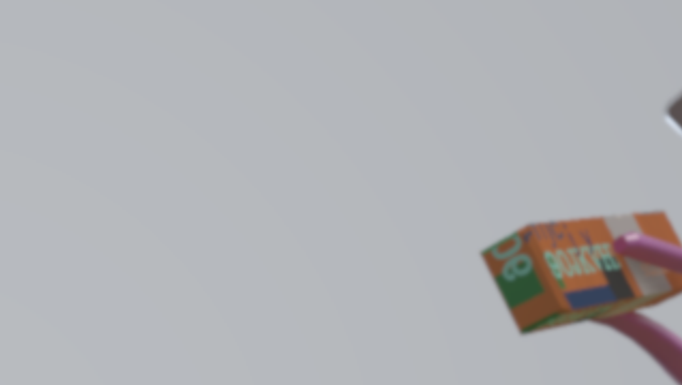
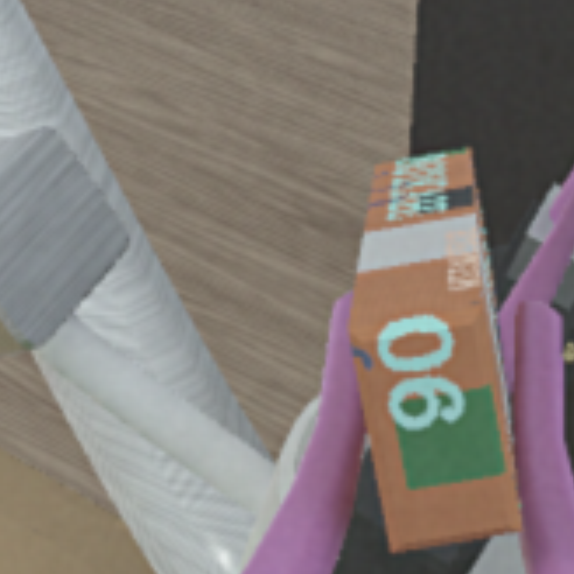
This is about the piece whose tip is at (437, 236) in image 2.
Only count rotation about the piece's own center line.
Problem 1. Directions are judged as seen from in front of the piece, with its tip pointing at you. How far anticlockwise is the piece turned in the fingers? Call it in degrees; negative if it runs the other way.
-14

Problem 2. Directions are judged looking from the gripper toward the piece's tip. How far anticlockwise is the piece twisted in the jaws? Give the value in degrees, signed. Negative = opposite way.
14
